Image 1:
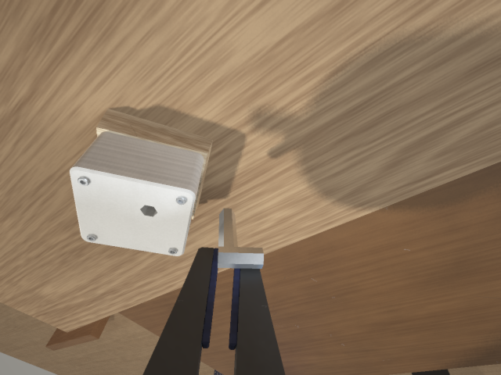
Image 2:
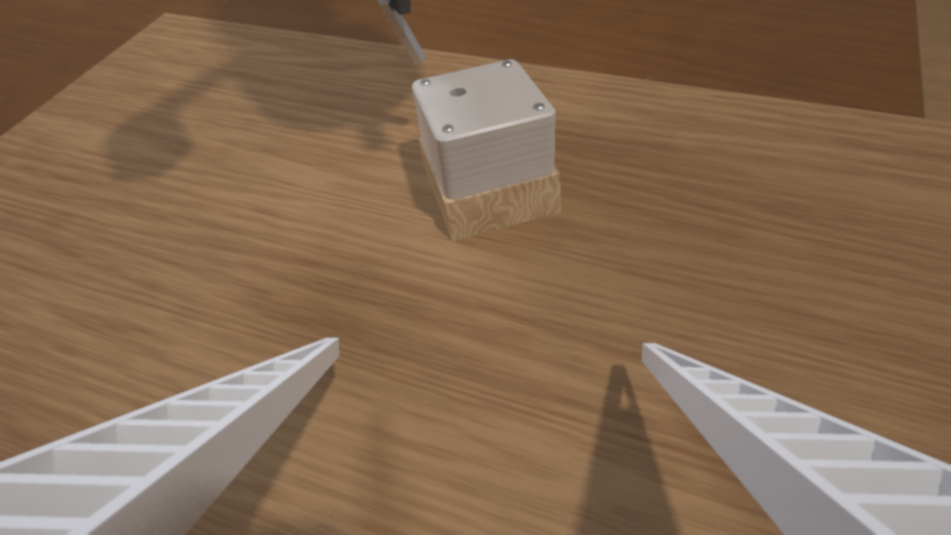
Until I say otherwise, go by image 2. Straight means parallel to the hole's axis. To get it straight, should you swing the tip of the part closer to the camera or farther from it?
closer
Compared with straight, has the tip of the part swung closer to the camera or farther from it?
farther
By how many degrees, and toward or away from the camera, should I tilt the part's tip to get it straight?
4 degrees, toward the camera.
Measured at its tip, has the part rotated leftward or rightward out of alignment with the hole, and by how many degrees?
Rightward, 20°
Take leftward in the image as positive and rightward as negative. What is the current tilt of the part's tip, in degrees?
-20°
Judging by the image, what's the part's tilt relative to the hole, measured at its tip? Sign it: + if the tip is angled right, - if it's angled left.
20°
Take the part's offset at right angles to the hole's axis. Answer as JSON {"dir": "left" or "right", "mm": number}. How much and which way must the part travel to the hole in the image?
{"dir": "right", "mm": 14}
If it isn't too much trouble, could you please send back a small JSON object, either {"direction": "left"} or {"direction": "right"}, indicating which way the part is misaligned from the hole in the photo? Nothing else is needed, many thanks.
{"direction": "left"}
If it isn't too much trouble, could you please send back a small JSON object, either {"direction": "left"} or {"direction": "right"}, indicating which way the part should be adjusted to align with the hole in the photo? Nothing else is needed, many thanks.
{"direction": "right"}
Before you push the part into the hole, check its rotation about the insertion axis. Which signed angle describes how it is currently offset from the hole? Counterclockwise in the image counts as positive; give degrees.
+10°
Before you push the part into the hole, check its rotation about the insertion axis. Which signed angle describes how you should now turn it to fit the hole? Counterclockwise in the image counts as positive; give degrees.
-10°
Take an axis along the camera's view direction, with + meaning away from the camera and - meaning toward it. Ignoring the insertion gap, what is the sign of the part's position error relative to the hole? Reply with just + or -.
+
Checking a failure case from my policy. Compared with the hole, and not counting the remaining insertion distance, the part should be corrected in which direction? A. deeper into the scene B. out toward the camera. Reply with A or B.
B
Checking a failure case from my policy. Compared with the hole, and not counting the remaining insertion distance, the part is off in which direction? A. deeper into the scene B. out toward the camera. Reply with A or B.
A
